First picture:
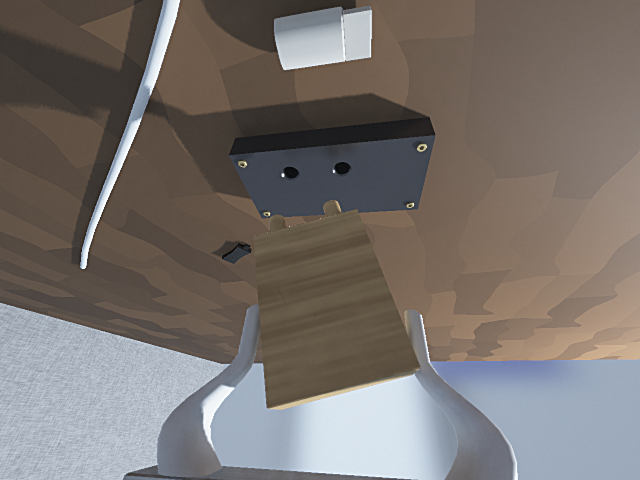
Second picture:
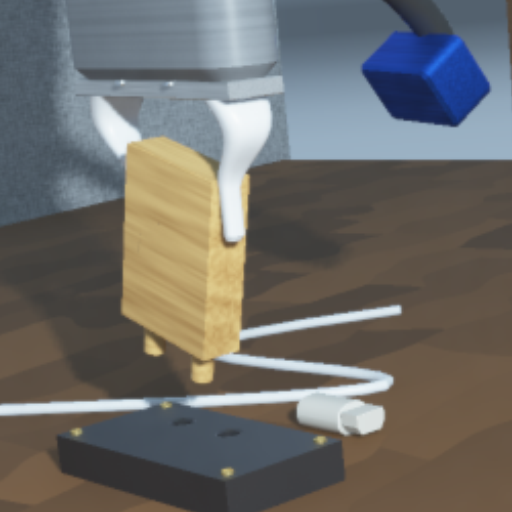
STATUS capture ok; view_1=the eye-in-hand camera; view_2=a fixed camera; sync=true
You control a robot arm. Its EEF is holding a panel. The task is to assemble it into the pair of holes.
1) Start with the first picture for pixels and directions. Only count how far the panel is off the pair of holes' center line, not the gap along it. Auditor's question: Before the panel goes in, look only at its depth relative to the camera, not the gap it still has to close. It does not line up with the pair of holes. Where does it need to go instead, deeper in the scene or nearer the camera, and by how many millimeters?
Nearer the camera, 6 mm

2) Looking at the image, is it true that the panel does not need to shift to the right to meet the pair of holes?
No

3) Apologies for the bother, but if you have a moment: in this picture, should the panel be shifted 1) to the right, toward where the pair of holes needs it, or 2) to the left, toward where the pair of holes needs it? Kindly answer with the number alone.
1

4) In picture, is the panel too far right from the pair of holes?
No

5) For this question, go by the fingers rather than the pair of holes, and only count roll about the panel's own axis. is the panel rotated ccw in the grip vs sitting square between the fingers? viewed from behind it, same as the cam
yes

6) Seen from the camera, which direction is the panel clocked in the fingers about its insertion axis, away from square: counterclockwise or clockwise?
counterclockwise

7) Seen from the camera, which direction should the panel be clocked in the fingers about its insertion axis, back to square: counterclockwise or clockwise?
clockwise

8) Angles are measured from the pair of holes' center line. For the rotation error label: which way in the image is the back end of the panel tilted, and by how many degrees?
Right, 15°

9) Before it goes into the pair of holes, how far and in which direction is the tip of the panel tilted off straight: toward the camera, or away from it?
3° away from the camera

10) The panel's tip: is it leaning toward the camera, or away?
away
